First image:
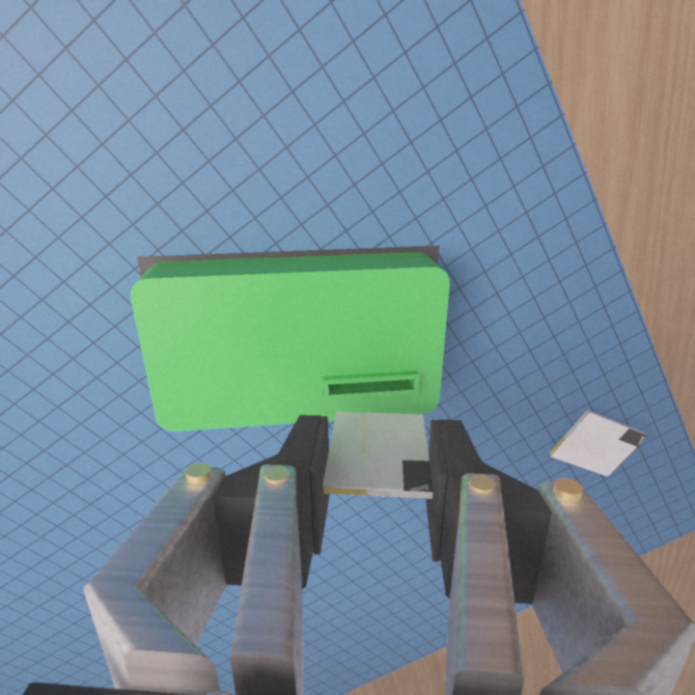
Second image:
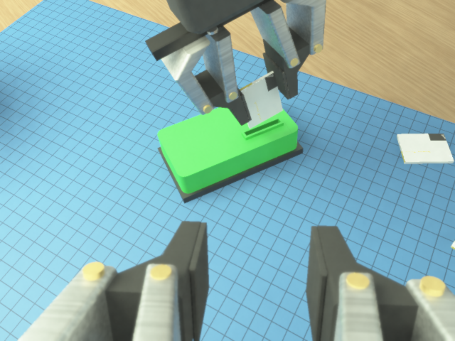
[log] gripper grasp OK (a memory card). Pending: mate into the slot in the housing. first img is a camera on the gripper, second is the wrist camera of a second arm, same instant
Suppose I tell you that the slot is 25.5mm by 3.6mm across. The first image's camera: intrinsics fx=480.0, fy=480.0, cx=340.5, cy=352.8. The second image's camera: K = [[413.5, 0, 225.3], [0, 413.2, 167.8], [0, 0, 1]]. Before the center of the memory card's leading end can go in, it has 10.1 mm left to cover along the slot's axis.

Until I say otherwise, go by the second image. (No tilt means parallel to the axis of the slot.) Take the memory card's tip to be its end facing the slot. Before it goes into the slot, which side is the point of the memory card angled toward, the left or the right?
It's angled toward the right.
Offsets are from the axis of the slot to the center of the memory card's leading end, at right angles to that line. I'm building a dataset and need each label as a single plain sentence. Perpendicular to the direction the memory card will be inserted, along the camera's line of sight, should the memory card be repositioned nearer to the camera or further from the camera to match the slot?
It should be repositioned further from the camera.
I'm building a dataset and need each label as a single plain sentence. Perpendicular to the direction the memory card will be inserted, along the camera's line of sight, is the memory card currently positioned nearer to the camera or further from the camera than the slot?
It is positioned nearer to the camera.
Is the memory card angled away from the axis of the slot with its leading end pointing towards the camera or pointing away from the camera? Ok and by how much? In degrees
away, 4°
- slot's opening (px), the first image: [371, 387]
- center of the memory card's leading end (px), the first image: [379, 416]
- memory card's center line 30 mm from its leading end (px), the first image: [377, 486]
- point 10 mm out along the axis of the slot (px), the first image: [377, 404]
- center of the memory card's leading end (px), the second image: [265, 118]
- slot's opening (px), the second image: [262, 127]
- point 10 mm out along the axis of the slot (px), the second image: [262, 115]
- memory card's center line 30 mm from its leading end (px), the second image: [256, 84]
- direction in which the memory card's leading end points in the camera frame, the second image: [0.26, 0.57, 0.78]
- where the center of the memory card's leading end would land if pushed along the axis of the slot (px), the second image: [265, 130]
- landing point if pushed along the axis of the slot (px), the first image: [373, 397]
